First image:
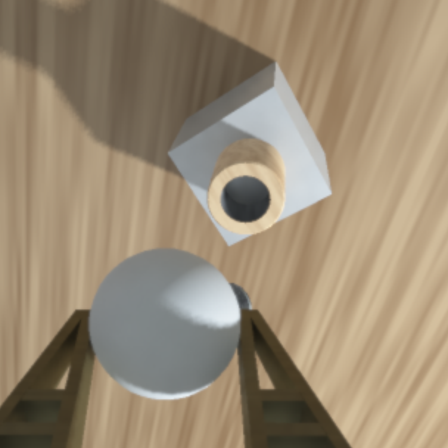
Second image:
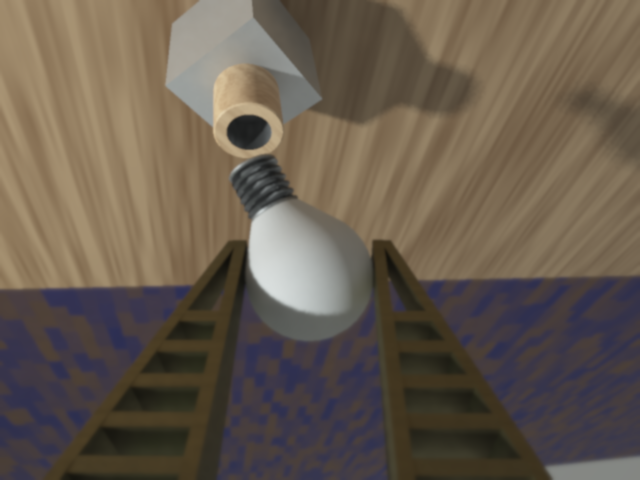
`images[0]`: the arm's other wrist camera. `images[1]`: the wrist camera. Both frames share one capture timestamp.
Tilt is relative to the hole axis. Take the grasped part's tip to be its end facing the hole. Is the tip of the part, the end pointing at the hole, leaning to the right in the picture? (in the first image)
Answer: Yes

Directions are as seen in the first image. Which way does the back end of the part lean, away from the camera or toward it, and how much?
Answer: Toward the camera, 24 degrees.

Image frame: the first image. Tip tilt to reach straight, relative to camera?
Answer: 24° toward the camera.

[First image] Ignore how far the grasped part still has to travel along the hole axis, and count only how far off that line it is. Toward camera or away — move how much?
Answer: 14.0 mm toward the camera.

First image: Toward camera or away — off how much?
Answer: 14.0 mm away from the camera.
